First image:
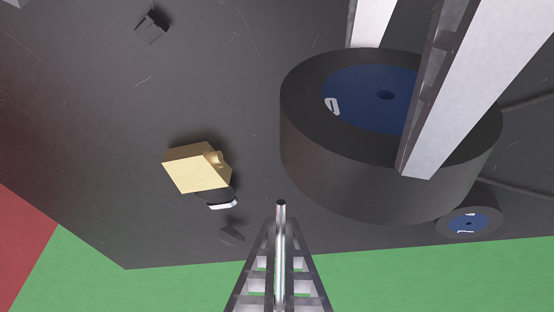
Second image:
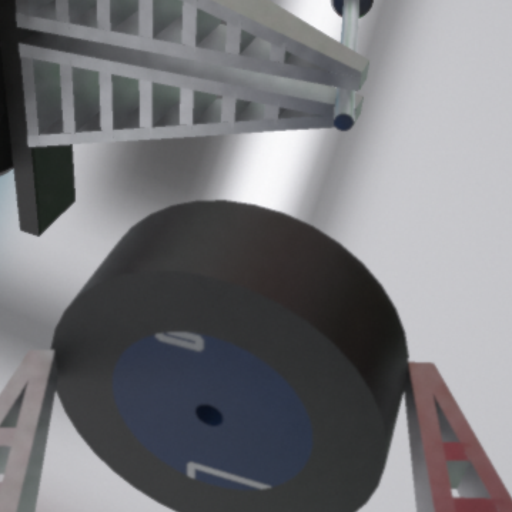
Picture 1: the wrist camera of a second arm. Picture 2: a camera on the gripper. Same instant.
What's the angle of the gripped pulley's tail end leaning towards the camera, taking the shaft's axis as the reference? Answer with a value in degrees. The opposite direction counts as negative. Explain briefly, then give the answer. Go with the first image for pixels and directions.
If it were straight, the gripped pulley would be seen about 61° from end-on
It's seen about 50° from end-on
Its tail end leans 61 - 50 = 11° nearer to the camera, so its leading end points further from the camera
Final answer: 11

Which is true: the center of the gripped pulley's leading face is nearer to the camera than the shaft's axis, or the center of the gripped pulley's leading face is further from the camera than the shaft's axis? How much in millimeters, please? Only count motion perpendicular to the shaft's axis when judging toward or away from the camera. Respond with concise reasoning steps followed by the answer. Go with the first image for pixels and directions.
The first image: leading end at (371, 151), shaft at (281, 202)
The second image: leading end at (249, 333), shaft at (343, 122)
Let g be the gap along the axis, d the offset away from the first image's camera, and s the offset to the right in the first image
s ≈ 26.5 mm
In the first image it looks 14.5 mm out along the axis: 0.78 g + 0.62 d - 0.09 s = 14.5
In the second image it looks -12.9 mm across the axis (right is positive): 0.98 d - 0.22 s = -12.9
Solving: g = 27.4 mm, d = -7.2 mm
Final answer: 7.2 mm nearer

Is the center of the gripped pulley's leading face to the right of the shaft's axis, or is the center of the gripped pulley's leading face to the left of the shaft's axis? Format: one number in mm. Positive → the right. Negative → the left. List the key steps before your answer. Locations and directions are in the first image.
Leading end at (371, 151), shaft at (281, 202)
Gap along the axis ≈ 27.6 mm
Pushed straight on, it lands at (358, 225)
Its miss has a component of 79.5 px to the right
Scale that way ≈ 3.0 px/mm
Offset = 79.5 / 3.0 = 26.5 mm
Final answer: 26.5

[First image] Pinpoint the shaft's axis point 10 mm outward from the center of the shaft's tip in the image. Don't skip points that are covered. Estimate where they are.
(281, 178)

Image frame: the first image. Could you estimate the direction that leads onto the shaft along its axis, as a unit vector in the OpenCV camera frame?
[-0.01, 0.85, 0.52]

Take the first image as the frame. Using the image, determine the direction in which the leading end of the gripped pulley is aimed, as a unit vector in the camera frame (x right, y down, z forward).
[0.01, 0.73, 0.68]

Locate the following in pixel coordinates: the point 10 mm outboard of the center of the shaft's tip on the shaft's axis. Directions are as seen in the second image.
(341, 152)

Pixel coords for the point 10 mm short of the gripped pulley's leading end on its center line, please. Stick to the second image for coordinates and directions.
(228, 375)

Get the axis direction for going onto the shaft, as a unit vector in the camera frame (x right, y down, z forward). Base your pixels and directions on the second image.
[0.14, -0.57, 0.81]

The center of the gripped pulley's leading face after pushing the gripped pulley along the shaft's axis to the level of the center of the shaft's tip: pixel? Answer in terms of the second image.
(267, 231)

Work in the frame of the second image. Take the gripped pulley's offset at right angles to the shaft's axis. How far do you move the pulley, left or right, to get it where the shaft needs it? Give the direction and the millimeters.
11.0 mm right

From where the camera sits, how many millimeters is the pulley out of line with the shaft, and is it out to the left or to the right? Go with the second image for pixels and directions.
11.0 mm, to the left

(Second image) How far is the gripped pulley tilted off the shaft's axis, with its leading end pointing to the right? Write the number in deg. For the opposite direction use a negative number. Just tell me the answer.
11

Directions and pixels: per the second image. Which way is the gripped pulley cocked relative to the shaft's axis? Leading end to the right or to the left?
Right
